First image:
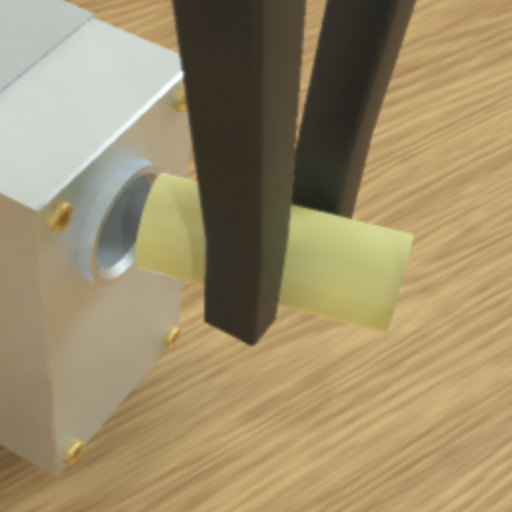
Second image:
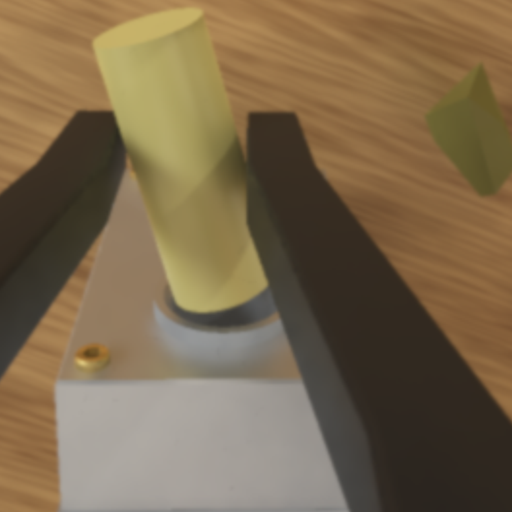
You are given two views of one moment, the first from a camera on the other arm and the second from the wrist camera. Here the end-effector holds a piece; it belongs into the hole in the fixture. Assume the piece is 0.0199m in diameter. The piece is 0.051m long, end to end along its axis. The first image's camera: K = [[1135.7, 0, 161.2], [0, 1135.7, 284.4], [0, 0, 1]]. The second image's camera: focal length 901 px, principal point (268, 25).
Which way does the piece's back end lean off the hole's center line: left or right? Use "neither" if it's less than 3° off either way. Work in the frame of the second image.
left
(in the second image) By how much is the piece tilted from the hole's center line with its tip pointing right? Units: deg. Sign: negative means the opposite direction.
15
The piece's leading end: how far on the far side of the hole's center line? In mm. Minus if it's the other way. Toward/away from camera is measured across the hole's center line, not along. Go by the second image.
-4.6
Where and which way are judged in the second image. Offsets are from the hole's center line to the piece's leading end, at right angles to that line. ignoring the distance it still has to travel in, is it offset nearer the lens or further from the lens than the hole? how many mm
nearer the lens, 4.6 mm
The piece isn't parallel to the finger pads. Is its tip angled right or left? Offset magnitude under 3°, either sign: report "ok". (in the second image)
right
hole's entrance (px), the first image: (129, 226)
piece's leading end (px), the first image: (151, 221)
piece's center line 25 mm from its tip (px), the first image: (271, 251)
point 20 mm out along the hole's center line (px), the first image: (211, 267)
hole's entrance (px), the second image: (225, 291)
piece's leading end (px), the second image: (224, 280)
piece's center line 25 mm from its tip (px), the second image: (188, 160)
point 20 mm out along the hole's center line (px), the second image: (225, 197)
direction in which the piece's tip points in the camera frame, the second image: [0.25, 0.94, 0.25]
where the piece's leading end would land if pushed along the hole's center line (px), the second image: (224, 305)
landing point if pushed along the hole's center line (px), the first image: (129, 210)
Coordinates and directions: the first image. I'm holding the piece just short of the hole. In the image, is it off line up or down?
up
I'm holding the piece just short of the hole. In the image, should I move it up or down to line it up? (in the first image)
down
